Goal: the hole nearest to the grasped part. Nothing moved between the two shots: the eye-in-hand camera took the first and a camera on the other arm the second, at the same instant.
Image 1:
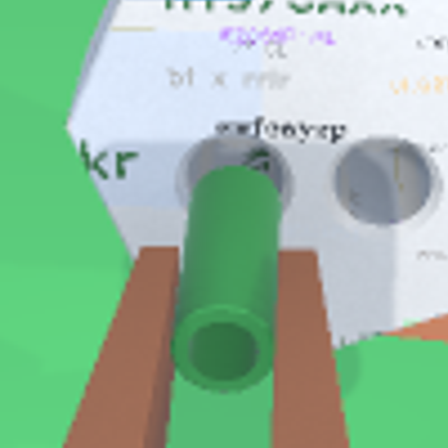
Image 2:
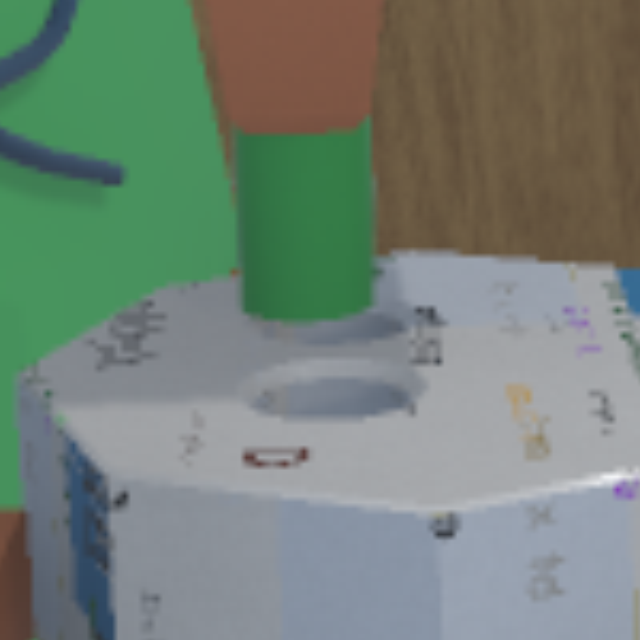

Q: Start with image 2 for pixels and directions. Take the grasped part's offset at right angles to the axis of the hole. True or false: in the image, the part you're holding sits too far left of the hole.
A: True
